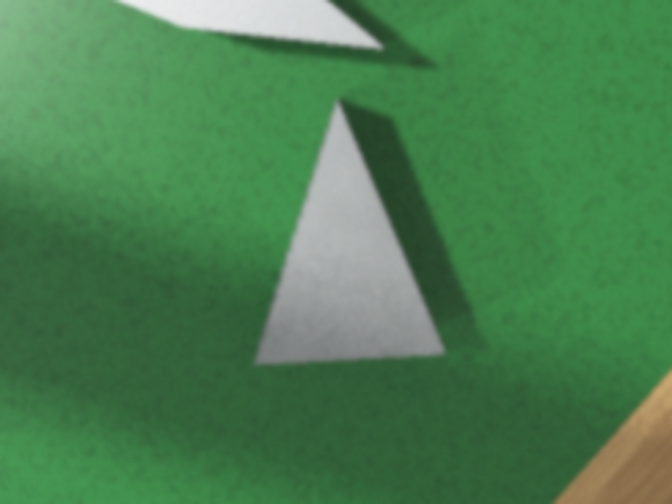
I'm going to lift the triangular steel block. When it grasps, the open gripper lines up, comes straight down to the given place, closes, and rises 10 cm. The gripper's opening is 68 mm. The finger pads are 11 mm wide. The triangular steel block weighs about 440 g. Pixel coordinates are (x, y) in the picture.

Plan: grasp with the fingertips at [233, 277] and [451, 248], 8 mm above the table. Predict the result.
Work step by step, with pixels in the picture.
Way in: clear.
The fingers overlap it by 18 mm from their tips.
Width at the pads: 41 mm
Once gripped, the pads press on it about 20° from head-on.
Weight: about 440 g
Center of mass: [345, 266], 1 mm horizontally from the middle of where it's gripped
The pads can hold that.
Answer: It's held firmly, and lifts cleanly.
